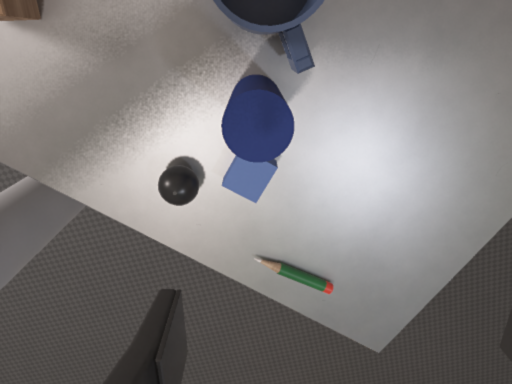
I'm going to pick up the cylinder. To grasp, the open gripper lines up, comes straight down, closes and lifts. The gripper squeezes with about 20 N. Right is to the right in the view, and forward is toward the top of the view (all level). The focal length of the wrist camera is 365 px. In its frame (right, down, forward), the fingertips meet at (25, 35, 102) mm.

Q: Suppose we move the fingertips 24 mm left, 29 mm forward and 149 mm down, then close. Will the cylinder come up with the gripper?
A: Yes

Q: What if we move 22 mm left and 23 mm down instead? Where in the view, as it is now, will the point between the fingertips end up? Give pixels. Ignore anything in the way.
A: (265, 271)

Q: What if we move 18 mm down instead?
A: (333, 279)
